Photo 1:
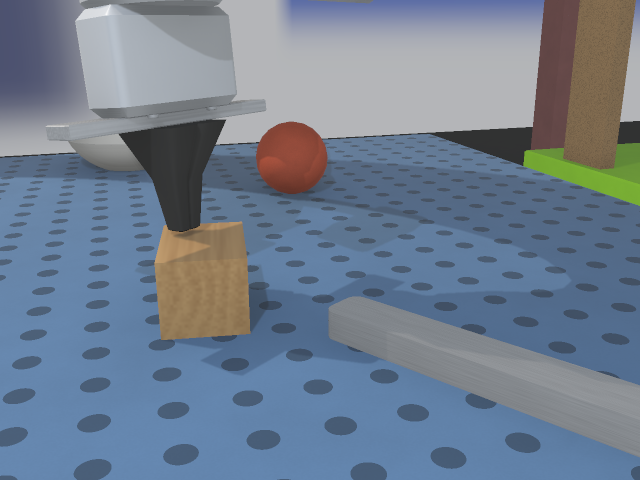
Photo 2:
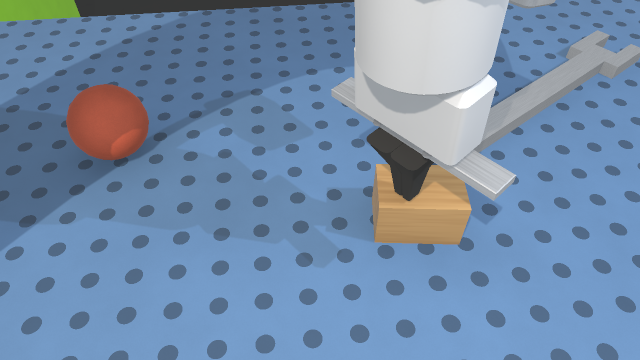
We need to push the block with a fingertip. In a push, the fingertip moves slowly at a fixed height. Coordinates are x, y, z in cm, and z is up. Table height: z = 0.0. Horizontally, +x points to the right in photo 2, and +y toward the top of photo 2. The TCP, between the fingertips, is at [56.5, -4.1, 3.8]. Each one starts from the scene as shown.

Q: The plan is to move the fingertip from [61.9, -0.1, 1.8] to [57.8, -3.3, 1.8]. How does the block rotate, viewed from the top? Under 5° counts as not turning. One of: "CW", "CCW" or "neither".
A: CW

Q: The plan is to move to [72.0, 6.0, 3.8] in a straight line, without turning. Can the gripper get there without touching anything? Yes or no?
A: Yes

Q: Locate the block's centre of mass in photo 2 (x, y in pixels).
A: [417, 204]

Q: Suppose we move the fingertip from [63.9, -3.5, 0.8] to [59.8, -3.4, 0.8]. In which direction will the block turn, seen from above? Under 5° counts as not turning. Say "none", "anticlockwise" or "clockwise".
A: none

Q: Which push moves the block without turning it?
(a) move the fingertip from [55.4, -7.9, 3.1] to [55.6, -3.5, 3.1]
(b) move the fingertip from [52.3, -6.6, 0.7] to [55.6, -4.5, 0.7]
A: (b)

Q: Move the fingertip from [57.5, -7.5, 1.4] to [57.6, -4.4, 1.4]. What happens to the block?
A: It slides along with almost no turn.

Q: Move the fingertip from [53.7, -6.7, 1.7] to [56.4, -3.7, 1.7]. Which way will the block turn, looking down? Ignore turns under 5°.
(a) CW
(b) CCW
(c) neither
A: a

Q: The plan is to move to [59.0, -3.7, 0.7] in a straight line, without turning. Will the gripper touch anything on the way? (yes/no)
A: yes

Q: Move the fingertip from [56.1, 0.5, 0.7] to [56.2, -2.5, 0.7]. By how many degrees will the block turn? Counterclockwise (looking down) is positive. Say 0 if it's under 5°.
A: 37

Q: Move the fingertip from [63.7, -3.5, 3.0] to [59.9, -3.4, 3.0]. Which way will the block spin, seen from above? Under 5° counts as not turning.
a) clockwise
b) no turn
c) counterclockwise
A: b

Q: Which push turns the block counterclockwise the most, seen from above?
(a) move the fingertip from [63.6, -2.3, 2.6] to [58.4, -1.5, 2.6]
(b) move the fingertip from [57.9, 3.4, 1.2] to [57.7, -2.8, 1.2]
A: (a)

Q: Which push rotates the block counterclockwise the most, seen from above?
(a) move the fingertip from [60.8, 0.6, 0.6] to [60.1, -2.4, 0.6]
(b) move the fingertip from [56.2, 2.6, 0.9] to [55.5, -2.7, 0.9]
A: (b)

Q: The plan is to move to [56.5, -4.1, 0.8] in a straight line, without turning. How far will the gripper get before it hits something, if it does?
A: About 0.3 cm
